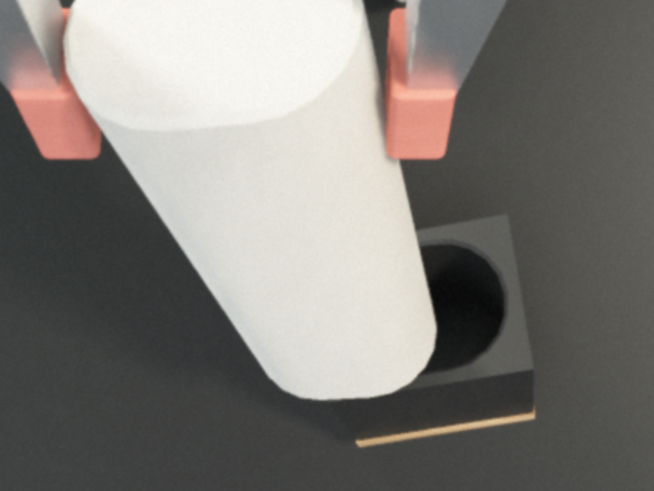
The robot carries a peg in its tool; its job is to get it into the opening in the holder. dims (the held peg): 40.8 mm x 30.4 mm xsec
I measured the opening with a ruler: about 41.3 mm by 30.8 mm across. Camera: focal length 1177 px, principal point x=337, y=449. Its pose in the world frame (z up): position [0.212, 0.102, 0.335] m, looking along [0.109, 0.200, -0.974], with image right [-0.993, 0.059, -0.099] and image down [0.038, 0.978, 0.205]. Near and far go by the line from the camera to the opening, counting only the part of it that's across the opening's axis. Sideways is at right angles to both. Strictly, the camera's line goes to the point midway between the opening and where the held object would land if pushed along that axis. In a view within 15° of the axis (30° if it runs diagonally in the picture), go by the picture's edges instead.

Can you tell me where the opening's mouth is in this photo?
x=417, y=308

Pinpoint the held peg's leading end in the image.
x=346, y=335

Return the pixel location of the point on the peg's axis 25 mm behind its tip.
x=327, y=293

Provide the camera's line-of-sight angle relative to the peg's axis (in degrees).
22.6

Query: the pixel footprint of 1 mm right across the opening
4.2

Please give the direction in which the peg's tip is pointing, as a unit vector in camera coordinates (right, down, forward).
[0.16, 0.26, 0.95]

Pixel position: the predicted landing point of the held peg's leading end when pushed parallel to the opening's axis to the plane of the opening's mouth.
x=355, y=351

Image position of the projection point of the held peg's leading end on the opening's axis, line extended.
x=411, y=290

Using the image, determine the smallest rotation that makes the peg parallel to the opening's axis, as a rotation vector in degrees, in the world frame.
[-5, 0, 0]

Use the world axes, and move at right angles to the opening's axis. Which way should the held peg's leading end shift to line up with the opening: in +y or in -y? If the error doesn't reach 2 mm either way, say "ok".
-y

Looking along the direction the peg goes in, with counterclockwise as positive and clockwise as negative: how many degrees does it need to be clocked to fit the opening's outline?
6.6°

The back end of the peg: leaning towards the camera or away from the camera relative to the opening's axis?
Away

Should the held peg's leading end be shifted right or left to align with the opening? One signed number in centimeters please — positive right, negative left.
1.76

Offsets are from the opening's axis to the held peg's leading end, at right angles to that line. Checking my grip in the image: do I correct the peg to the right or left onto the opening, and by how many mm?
Right, 17.6 mm

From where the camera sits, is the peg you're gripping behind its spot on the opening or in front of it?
In front

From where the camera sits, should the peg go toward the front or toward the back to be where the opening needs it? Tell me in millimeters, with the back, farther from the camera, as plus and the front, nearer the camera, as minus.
+3.3 mm

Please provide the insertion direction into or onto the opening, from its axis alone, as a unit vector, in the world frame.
[-0.05, 0.37, -0.93]
